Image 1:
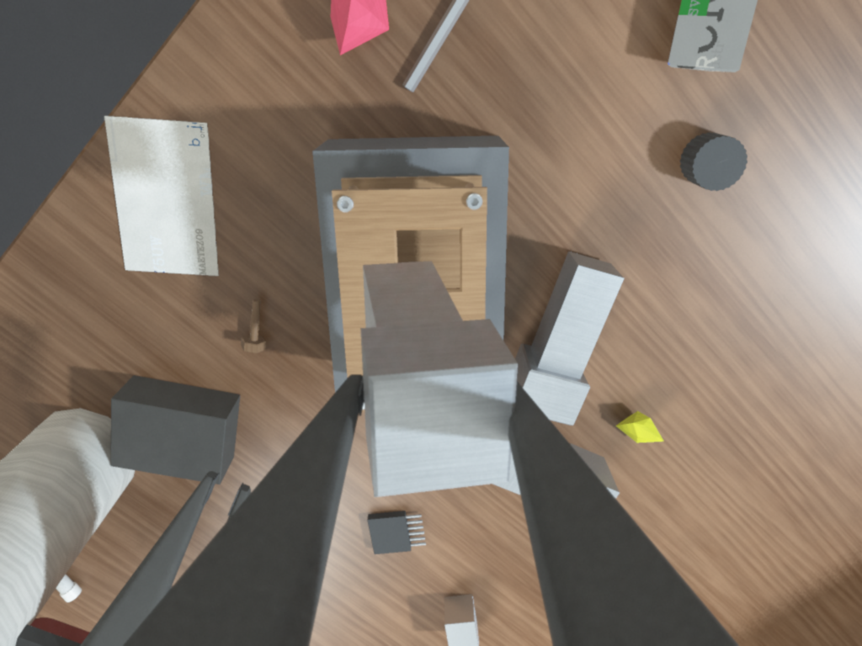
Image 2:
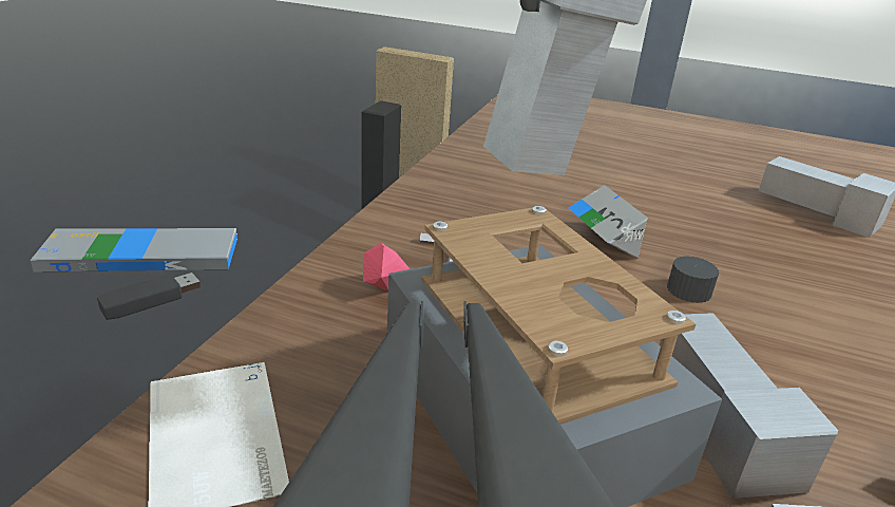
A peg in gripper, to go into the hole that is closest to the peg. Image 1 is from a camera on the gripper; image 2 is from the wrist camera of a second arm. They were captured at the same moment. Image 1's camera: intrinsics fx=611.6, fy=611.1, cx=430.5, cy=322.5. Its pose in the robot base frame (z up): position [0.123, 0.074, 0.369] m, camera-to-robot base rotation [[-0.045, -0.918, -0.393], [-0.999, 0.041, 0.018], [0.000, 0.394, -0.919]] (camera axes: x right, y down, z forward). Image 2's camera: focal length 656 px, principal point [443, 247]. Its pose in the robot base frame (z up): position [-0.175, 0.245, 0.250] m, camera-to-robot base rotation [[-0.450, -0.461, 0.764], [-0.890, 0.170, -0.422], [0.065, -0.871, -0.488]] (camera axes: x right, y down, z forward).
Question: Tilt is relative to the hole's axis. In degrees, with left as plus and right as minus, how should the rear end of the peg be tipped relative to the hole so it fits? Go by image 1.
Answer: +10°

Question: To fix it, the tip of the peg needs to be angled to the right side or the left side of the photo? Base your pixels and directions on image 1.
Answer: It needs to be angled to the right side.

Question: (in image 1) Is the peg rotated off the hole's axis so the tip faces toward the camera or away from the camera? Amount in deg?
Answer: Toward, 1°

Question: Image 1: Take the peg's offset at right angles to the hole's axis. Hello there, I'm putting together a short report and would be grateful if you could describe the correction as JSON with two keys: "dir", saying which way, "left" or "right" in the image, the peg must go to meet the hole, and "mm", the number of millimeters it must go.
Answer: {"dir": "right", "mm": 11.5}

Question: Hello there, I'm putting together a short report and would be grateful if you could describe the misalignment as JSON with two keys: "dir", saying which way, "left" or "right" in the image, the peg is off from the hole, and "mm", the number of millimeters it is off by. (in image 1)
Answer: {"dir": "left", "mm": 11.5}

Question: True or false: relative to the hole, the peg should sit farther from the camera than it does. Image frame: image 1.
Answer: False

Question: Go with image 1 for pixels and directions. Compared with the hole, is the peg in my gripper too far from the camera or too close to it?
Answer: It's too far from the camera.

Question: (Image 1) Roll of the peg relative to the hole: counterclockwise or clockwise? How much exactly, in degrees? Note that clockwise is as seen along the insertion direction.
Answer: Clockwise, 1°
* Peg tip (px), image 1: [398, 294]
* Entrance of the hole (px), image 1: [428, 260]
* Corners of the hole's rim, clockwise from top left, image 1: [396, 230], [460, 229], [460, 289], [398, 291]
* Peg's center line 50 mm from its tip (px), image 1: [418, 355]
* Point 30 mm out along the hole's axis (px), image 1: [428, 283]
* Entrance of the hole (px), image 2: [533, 242]
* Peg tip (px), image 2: [523, 160]
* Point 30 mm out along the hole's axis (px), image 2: [542, 183]
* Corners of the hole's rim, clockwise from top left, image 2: [492, 233], [542, 224], [575, 251], [523, 262]
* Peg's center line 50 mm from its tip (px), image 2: [560, 43]
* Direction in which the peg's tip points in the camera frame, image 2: [-0.24, 0.86, 0.44]
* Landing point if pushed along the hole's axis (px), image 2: [511, 246]
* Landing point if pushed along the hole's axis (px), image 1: [402, 262]
